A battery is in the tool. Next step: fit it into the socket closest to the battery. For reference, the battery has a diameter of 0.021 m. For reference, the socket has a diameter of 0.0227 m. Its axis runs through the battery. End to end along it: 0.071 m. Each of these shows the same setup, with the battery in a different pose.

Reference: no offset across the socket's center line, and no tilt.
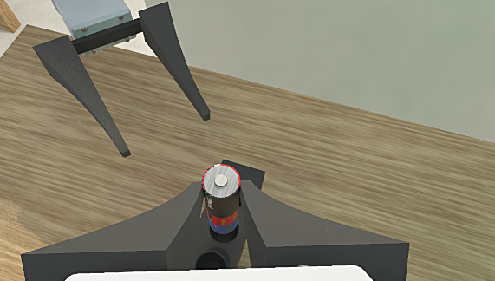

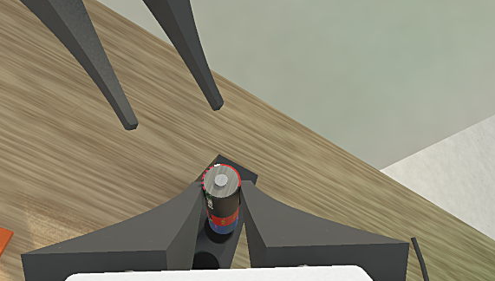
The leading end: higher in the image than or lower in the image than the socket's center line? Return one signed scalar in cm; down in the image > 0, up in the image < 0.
-0.35

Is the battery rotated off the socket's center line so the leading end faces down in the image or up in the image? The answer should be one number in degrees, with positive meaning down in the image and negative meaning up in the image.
+1

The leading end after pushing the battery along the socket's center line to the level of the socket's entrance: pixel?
[218, 223]

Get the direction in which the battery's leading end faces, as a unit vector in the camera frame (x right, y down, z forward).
[0.00, 0.40, 0.92]

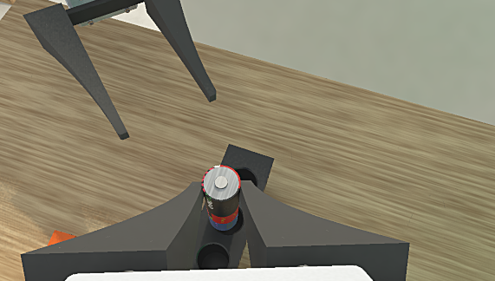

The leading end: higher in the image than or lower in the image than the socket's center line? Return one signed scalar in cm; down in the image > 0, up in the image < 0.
-0.11

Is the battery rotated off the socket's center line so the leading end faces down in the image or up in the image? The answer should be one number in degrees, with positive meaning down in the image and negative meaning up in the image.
0

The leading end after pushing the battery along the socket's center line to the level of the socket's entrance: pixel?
[223, 217]

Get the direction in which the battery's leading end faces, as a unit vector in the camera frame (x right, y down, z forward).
[0.00, 0.35, 0.94]

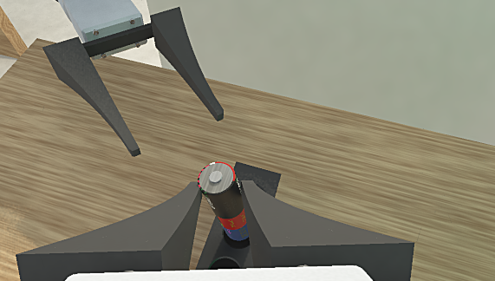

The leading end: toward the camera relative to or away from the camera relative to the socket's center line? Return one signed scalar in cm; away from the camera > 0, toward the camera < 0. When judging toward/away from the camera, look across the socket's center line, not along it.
+0.18

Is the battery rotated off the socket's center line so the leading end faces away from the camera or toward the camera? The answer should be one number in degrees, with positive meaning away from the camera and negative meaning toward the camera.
-1

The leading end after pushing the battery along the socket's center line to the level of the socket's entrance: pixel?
[239, 230]

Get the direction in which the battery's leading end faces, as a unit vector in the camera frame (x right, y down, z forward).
[0.21, 0.48, 0.85]
